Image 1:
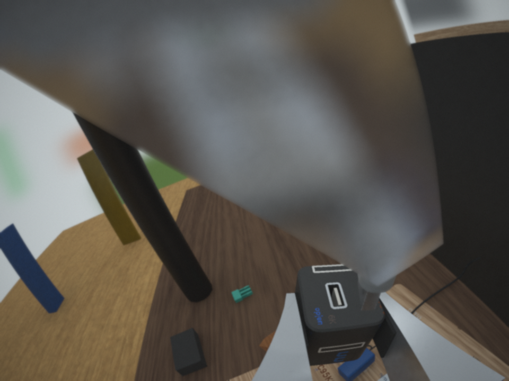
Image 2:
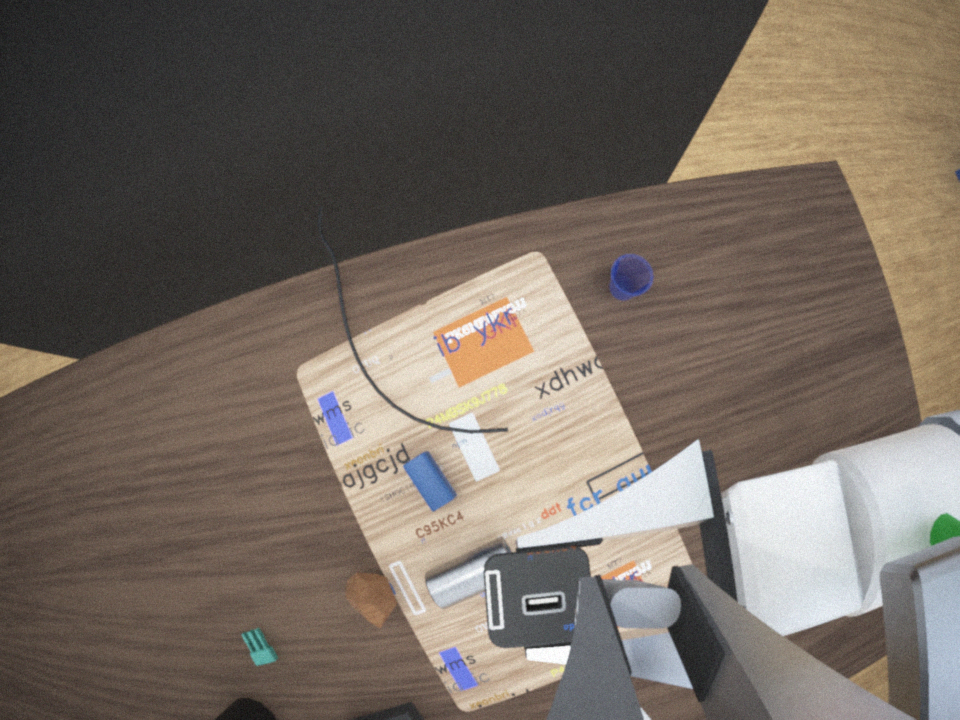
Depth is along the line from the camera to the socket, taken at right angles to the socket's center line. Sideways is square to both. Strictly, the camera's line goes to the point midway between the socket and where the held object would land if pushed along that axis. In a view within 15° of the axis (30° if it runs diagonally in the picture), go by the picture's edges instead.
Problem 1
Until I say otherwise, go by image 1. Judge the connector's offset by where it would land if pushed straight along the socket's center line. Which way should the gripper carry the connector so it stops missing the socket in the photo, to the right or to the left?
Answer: It should carry it to the left.
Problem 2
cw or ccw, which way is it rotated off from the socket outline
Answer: cw
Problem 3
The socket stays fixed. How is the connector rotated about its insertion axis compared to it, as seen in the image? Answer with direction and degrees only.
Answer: clockwise 11 degrees
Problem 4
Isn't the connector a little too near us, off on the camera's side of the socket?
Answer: Yes
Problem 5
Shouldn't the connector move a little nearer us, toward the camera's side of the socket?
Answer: No
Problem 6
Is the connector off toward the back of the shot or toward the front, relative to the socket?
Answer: Toward the front
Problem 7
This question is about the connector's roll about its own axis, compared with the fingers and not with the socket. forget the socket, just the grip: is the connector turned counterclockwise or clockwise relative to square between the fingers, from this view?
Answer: clockwise
